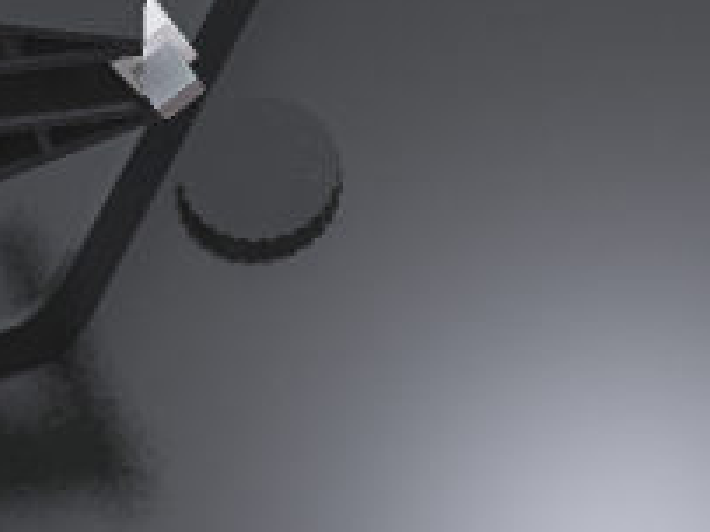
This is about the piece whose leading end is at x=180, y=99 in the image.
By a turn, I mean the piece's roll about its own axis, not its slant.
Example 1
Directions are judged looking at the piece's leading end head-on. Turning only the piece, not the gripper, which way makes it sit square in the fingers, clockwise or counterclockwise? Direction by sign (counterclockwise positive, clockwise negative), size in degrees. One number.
-20
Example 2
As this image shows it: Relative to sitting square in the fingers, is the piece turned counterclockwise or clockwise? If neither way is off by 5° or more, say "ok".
Counterclockwise
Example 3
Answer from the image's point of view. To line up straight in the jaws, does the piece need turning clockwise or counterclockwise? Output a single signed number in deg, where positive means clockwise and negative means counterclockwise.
20
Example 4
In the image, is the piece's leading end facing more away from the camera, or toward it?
Toward
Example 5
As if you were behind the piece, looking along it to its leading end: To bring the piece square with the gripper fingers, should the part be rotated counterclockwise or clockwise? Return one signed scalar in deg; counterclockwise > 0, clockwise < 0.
20
